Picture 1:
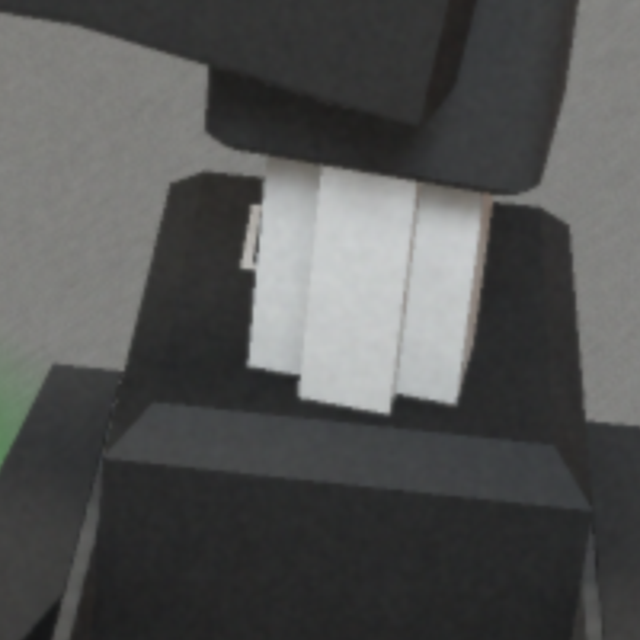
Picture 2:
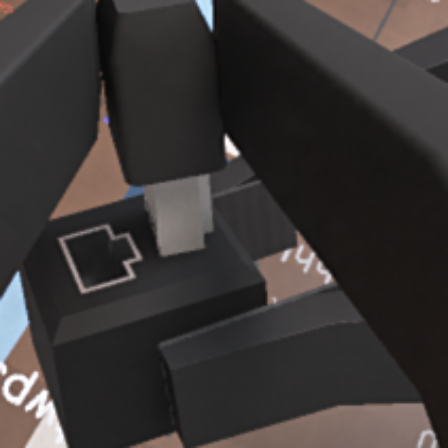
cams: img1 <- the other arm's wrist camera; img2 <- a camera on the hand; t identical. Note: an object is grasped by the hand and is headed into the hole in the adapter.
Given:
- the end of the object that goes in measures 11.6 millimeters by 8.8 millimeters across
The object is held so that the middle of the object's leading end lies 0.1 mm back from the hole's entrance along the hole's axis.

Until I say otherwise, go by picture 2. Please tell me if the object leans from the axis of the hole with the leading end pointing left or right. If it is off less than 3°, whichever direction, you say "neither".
neither

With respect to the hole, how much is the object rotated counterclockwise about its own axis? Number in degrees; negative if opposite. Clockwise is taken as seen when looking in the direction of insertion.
-8

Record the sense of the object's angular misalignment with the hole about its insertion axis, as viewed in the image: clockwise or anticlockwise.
clockwise

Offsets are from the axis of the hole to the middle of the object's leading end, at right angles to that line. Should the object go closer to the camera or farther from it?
Closer

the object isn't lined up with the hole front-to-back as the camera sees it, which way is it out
back, away from the camera
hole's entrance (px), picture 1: (353, 247)
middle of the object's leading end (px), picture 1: (362, 358)
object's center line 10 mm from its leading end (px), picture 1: (379, 200)
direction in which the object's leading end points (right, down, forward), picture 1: [-0.09, 0.90, 0.43]
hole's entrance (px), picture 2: (95, 257)
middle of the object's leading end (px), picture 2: (174, 229)
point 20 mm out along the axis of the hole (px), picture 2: (78, 146)
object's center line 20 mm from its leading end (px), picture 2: (162, 118)
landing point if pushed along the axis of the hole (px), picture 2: (174, 229)
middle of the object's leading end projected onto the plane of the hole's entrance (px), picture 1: (361, 360)
